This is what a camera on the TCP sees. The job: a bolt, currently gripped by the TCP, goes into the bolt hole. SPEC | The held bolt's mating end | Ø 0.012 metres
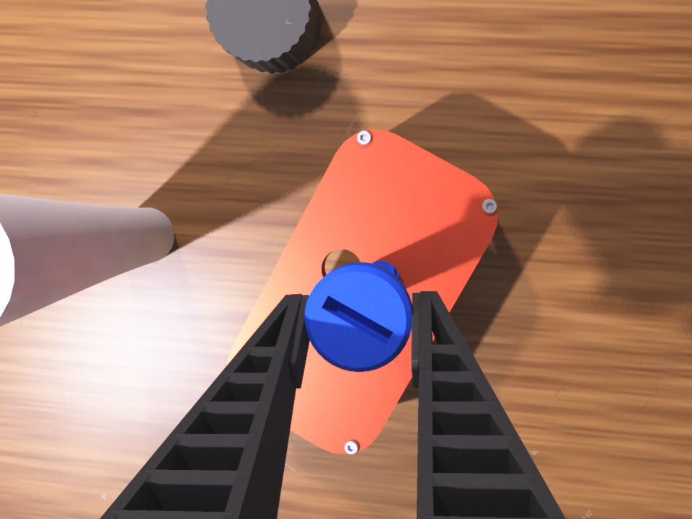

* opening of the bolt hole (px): (341, 269)
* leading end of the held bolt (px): (380, 279)
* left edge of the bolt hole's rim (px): (321, 269)
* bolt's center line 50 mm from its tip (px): (366, 304)
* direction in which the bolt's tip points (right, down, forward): [0.12, -0.09, 0.99]
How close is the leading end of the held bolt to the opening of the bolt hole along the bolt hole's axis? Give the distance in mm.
Can't tell exactly when looking along the axis: roughly 0 to 17 mm. A side view would help.
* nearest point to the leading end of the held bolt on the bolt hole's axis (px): (340, 270)
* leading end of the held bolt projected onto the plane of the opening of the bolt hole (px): (381, 278)
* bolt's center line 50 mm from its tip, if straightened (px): (364, 304)
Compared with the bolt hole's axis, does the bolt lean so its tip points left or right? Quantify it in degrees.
0 degrees
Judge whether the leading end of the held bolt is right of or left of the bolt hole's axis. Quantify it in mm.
right, 12.3 mm
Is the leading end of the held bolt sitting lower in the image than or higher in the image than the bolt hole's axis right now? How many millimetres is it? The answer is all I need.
lower, 2.7 mm
